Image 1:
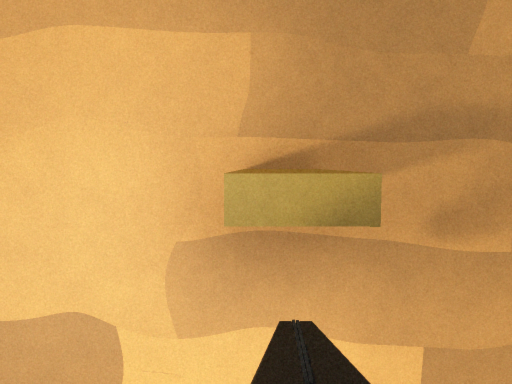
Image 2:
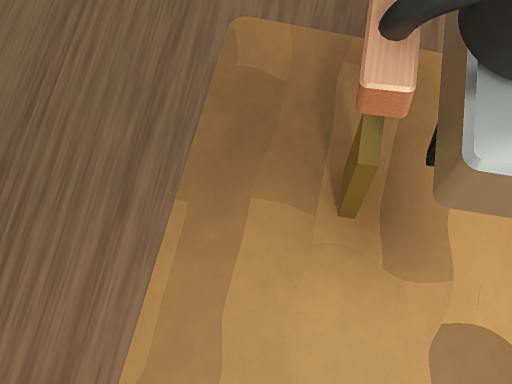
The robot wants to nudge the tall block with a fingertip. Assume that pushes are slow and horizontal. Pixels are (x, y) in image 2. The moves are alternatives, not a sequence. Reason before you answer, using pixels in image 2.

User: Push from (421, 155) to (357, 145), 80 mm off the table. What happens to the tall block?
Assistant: Center of mass: (359, 168)
The push is 80 mm up, and the edge of the base is 6 mm past the center of mass.
Tipping takes table friction over about 0.1, and most tables have more.
Answer: It starts to tip over.

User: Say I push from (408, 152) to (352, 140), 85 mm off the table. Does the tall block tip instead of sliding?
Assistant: Center of mass: (359, 168)
The push is 85 mm up, and the edge of the base is 7 mm past the center of mass.
Tipping takes table friction over about 0.1, and most tables have more.
Answer: Yes.
